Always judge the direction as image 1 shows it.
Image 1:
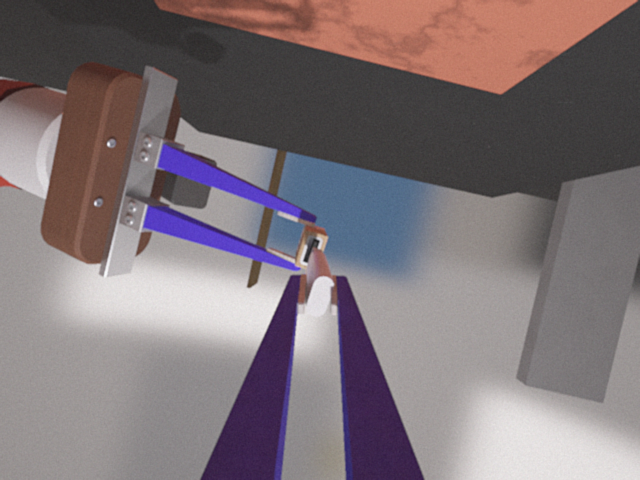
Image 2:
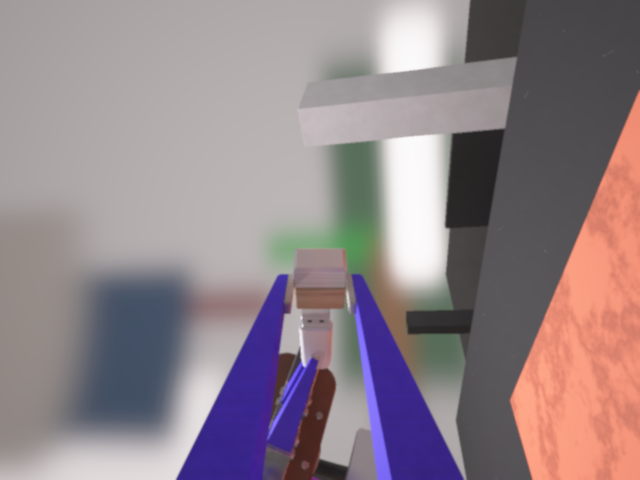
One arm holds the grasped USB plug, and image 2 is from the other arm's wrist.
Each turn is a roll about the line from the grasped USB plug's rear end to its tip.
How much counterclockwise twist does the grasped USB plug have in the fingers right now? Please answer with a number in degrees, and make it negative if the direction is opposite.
-16
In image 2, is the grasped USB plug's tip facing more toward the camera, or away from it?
toward
